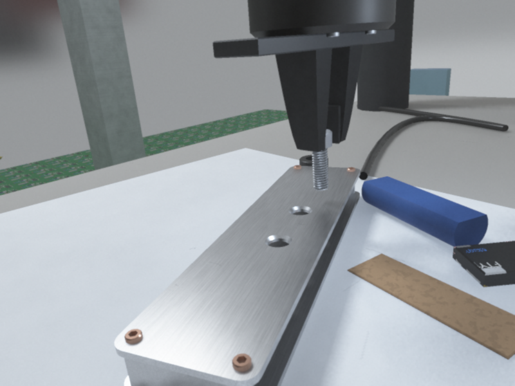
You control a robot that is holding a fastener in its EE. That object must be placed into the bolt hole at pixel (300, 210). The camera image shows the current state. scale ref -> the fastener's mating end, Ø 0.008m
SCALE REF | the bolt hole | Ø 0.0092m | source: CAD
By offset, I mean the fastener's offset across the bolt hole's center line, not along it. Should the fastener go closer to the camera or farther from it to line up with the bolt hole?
Closer

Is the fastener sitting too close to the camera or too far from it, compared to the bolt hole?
Too far

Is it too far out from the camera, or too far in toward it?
Too far out from the camera, 11.6 mm.

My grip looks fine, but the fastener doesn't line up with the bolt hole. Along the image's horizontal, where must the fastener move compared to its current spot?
To the left of it.

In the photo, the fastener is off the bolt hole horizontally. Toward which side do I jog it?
The left side

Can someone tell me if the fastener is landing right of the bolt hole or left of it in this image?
It's landing right of it.
